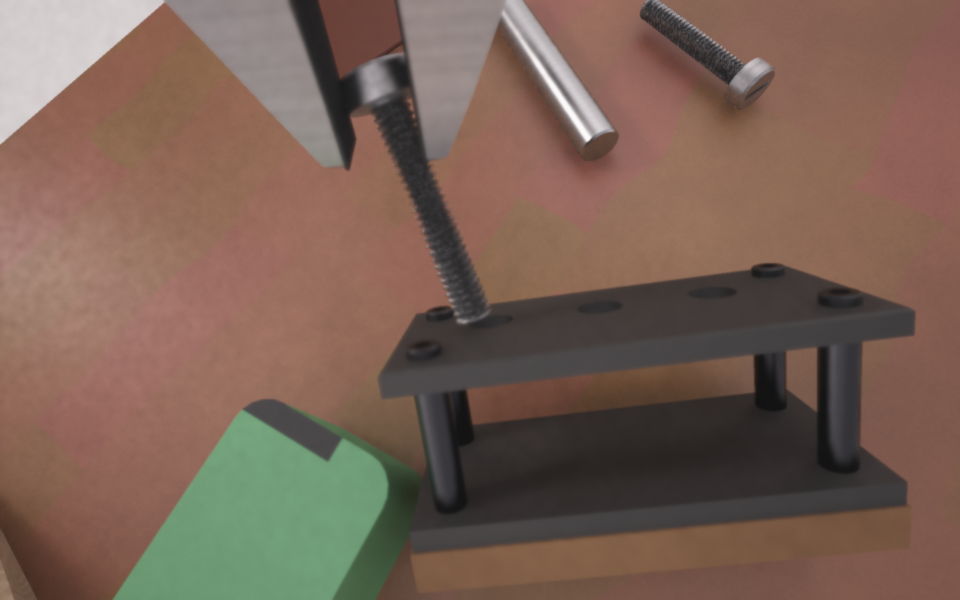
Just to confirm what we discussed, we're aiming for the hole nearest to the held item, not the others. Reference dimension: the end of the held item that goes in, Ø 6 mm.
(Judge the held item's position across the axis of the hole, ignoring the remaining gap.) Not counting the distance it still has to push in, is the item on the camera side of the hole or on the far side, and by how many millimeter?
On the camera side, 2.6 mm.
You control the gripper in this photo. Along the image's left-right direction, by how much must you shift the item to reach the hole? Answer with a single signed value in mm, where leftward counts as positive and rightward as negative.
-2.4 mm
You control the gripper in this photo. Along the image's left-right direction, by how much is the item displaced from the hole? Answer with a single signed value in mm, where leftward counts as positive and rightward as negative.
+2.4 mm
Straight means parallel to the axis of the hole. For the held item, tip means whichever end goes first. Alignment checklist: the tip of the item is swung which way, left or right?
right
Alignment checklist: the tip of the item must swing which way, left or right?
left
